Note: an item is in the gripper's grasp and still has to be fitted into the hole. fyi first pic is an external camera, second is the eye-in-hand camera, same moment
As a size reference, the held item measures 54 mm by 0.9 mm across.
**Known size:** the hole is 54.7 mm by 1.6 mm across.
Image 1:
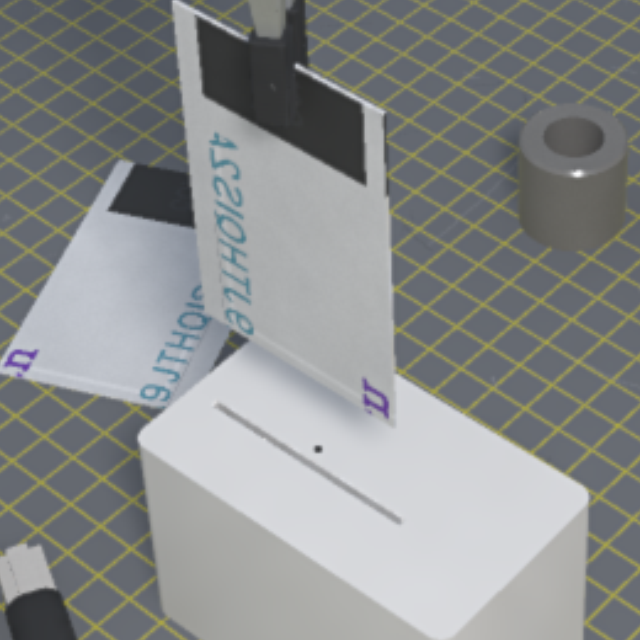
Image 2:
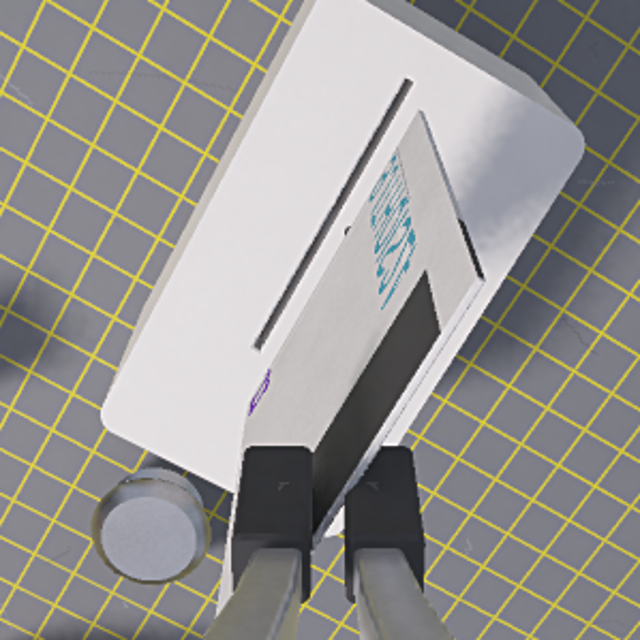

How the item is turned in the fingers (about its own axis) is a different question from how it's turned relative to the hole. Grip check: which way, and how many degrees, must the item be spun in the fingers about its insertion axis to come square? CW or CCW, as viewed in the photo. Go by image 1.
CCW 29°
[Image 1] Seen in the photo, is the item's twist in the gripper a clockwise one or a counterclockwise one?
It's a clockwise twist.
